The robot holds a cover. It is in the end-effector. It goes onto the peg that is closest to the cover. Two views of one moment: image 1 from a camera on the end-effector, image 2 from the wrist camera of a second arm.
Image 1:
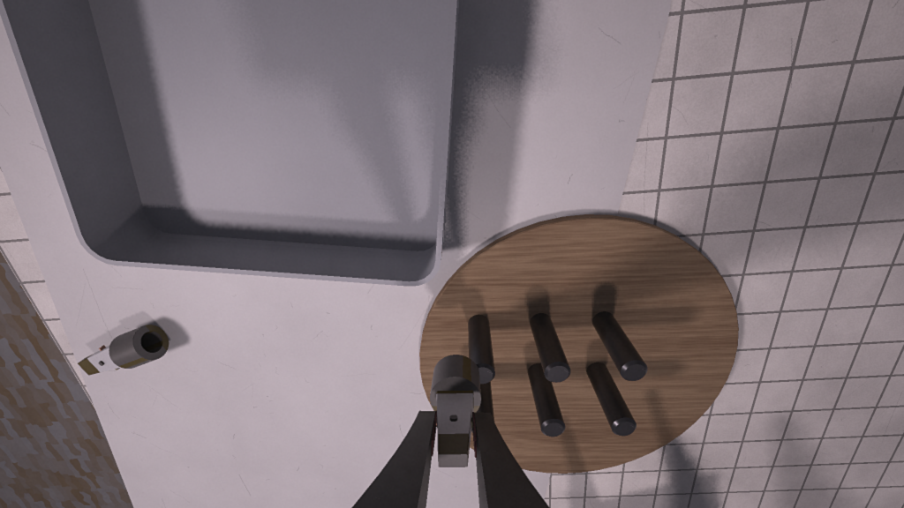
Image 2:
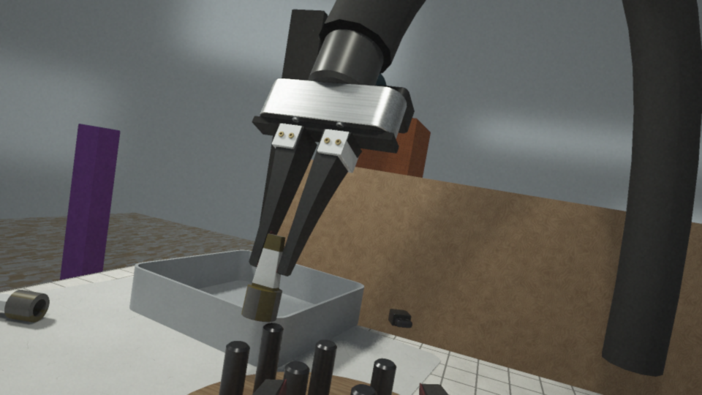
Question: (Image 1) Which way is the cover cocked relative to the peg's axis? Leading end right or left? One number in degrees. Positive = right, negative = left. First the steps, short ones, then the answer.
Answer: Leading end at [456, 374]
50 mm back along its center line: [452, 458]
If it were straight, that would be at [454, 473]
The difference has a component of 1.0 px left
At about 2.9 px/mm, that's 1.0 / 2.9 = 0.3 mm
Its back end leans asin(0.3 / 50) = 0° that way
So: 0

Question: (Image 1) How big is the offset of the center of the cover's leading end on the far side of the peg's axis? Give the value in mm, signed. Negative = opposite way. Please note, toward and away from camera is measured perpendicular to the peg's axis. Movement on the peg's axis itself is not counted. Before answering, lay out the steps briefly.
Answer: Image 1: leading end at [456, 374], peg at [482, 375]
Image 2: leading end at [258, 316], peg at [273, 325]
Let g be the gap along the axis, d the offset away from image 1's camera, and s the offset to the right in image 1
s ≈ -12.2 mm
In image 1 it looks -1.0 mm out along the axis: 0.66 g + 0.75 d + 0.04 s = -1.0
In image 2 it looks 4.2 mm out along the axis: 0.93 g - 0.32 d - 0.17 s = 4.2
Solving: g = 1.6 mm, d = -2.1 mm
So: -2.1

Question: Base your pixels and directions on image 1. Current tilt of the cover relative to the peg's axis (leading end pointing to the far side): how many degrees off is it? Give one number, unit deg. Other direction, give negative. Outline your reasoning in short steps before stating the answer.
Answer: Leading end at [456, 374]
50 mm back along its center line: [452, 458]
If it were straight, that would be at [454, 473]
The difference has a component of 13.8 px to the near side
At about 2.03 px/mm, that's 13.8 / 2.03 = 6.8 mm
Its back end leans asin(6.8 / 50) = 8° that way, so its leading end points to the far side
So: 8

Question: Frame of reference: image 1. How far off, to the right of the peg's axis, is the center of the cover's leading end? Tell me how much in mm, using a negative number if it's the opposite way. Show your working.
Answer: Leading end at [456, 374], peg at [482, 375]
Gap along the axis ≈ 1.6 mm
Pushed straight on, it lands at [456, 372]
Its miss has a component of 25.9 px left
Scale that way ≈ 2.12 px/mm
Offset = 25.9 / 2.12 = 12.2 mm
So: -12.2

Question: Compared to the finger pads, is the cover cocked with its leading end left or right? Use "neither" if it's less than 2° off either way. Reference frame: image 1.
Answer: neither
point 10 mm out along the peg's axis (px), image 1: [483, 390]
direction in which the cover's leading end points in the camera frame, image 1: [0.04, -0.27, 0.96]
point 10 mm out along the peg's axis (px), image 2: [276, 309]
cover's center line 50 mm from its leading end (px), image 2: [276, 237]
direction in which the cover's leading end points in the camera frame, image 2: [-0.21, 0.98, -0.06]
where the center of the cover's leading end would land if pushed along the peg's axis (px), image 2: [258, 319]

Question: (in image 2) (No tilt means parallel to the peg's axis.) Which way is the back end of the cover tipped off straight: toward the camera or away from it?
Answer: The back end is tipped away from the camera.

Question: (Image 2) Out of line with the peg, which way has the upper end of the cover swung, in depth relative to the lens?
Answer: Away from the lens
